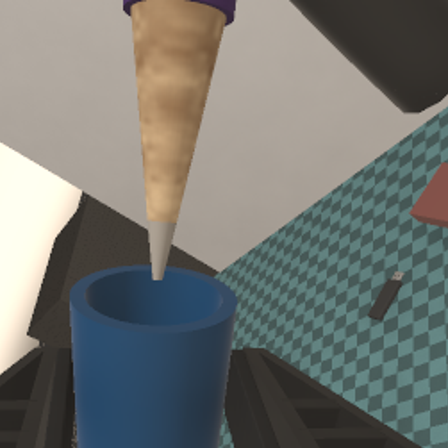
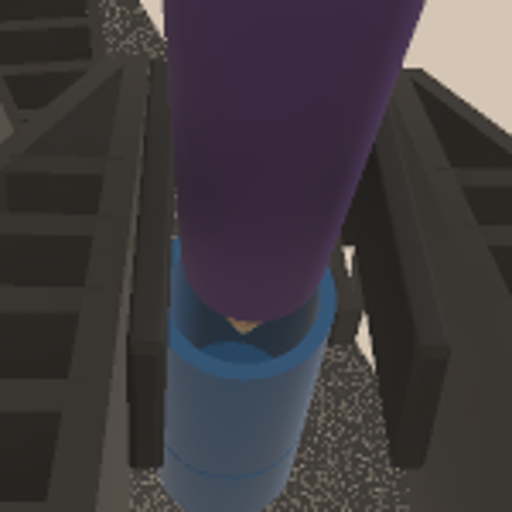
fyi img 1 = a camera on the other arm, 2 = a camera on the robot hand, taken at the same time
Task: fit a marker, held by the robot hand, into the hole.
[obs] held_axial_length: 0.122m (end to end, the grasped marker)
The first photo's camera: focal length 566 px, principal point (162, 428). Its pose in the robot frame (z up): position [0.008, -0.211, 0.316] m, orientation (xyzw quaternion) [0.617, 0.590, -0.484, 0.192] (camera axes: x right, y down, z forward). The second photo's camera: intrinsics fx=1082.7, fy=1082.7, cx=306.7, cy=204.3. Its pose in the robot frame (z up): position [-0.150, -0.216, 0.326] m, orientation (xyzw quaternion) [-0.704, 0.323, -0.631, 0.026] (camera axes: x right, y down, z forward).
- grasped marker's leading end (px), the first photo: (157, 279)
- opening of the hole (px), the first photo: (153, 295)
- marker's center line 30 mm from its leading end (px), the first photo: (177, 24)
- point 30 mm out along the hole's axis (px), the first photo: (164, 18)
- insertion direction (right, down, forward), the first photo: [-0.05, 0.81, 0.59]
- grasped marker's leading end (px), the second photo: (243, 328)
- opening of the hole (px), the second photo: (243, 293)
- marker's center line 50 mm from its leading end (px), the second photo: (265, 175)
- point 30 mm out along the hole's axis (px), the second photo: (262, 147)
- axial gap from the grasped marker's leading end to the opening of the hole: 0 mm
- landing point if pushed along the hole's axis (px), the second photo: (243, 329)
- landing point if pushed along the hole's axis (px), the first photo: (157, 281)
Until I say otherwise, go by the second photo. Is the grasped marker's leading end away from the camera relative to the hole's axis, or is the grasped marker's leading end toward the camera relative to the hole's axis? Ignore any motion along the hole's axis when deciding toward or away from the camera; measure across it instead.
toward
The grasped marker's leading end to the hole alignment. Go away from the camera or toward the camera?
away
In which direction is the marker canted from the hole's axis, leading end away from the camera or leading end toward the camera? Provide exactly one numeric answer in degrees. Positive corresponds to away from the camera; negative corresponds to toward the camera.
+13
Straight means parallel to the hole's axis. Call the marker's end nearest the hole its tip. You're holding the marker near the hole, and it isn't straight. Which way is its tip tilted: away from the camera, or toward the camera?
away
